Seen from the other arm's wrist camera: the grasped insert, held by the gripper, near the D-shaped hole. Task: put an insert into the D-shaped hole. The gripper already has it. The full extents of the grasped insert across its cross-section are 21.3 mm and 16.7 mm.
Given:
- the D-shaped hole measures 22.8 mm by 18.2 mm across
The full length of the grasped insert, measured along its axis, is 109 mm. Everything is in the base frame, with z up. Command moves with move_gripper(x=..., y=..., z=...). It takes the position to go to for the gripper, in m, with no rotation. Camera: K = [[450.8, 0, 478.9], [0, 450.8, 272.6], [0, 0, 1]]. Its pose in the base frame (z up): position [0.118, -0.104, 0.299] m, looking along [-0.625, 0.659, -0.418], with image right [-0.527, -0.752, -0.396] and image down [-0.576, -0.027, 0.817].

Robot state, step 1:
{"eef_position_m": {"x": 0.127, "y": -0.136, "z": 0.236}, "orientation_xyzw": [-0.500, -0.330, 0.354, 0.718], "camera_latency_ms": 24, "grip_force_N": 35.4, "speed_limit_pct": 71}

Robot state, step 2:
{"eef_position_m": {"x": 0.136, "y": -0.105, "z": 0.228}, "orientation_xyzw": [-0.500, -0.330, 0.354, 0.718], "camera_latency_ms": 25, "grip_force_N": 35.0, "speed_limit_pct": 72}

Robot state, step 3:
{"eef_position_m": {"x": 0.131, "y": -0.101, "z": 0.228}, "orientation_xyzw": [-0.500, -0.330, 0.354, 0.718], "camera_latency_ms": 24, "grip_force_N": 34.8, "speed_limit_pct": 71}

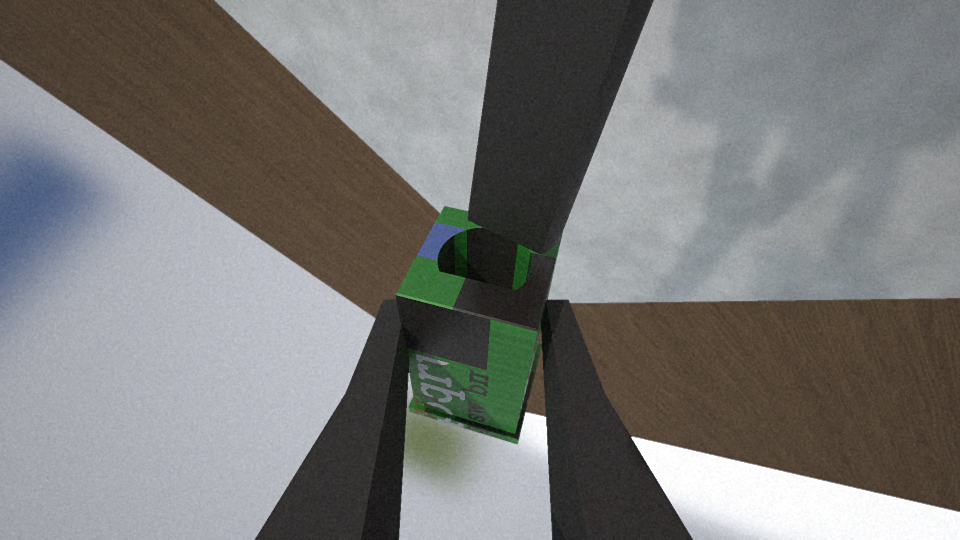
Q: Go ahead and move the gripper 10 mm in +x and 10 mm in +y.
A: move_gripper(x=0.141, y=-0.091, z=0.228)
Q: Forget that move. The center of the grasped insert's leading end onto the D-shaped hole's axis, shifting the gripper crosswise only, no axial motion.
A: move_gripper(x=0.134, y=-0.097, z=0.232)
